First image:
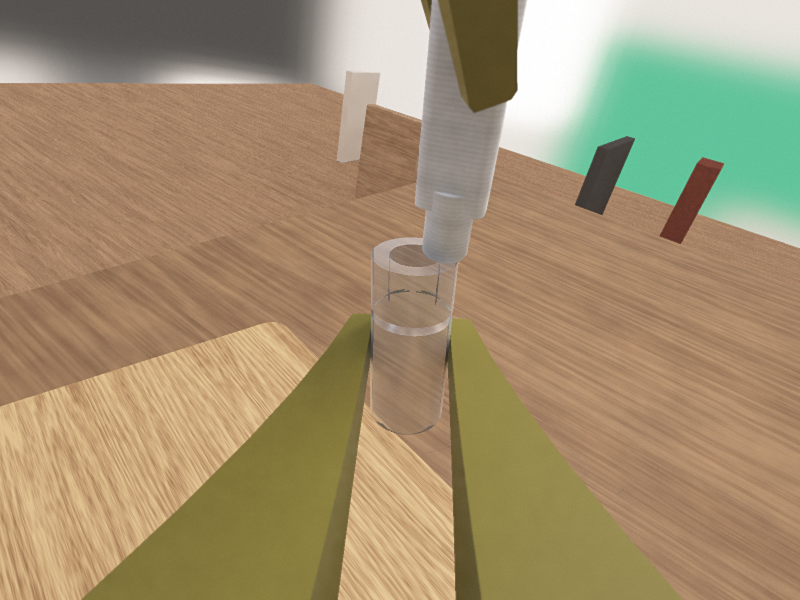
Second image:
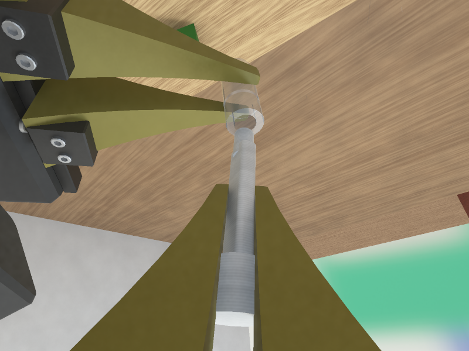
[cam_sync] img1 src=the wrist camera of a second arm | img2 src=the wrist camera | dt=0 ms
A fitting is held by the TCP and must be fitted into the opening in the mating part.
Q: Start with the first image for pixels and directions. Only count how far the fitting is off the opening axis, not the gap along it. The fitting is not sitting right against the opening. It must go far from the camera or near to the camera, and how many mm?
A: Near to the camera, by 1 mm.

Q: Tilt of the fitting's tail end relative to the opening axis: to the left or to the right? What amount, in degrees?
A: Right, 2°

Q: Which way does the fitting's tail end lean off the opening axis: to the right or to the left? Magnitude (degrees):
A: Right, 2°

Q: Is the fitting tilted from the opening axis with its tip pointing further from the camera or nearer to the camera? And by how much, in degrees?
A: Further, 9°

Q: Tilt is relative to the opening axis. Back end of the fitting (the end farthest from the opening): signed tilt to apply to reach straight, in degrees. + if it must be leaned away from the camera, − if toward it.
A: 9°

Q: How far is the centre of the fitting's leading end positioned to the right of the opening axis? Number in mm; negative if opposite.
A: 4
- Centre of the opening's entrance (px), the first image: (415, 255)
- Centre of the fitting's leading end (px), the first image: (444, 250)
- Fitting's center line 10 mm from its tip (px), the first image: (452, 190)
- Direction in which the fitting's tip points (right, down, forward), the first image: [-0.06, 0.77, 0.64]
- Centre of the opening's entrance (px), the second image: (245, 123)
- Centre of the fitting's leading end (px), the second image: (244, 134)
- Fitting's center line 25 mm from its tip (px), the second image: (241, 192)
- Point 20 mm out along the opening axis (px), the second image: (253, 168)
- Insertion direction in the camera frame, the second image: [-0.10, -0.78, 0.61]
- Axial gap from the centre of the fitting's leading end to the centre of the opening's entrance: 1 mm
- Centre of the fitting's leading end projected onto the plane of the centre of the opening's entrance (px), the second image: (244, 133)
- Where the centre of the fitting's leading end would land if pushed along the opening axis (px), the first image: (444, 254)
